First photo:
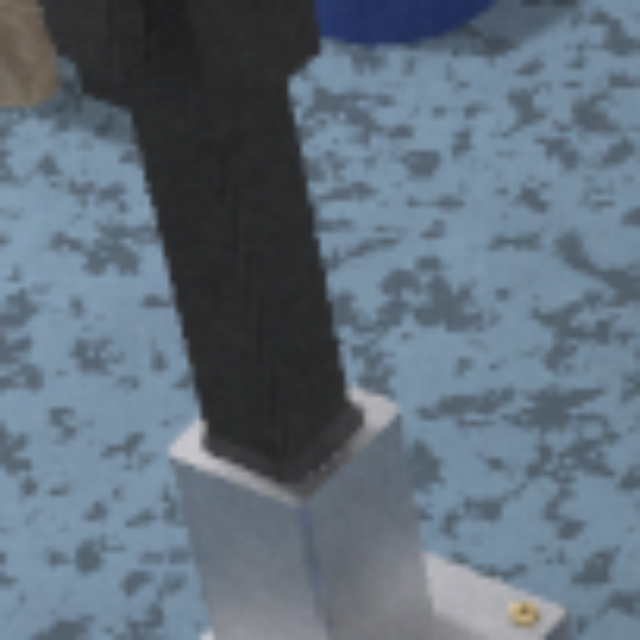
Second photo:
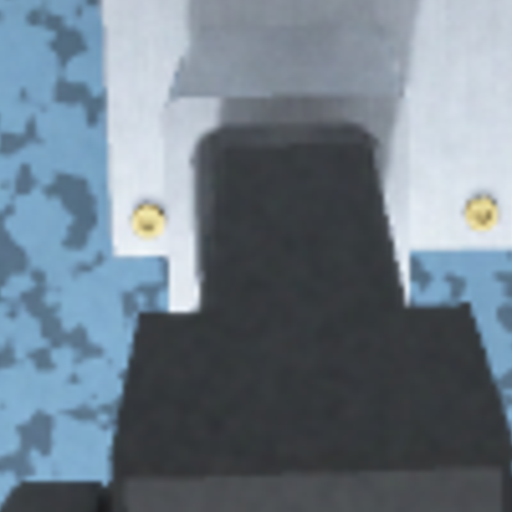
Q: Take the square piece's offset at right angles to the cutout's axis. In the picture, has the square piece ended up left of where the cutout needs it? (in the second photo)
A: No
